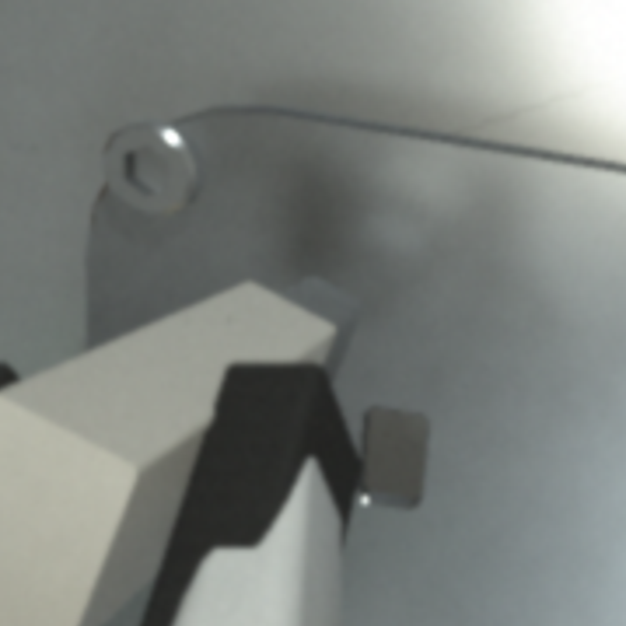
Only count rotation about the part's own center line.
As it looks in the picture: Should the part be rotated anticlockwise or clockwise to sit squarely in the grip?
anticlockwise

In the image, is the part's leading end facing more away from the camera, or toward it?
away

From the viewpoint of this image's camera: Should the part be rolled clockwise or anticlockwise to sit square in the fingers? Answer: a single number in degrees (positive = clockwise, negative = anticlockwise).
-28

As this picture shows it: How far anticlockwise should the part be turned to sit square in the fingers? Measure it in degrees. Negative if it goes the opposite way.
+28

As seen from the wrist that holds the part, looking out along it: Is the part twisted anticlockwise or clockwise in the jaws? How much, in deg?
clockwise, 28°
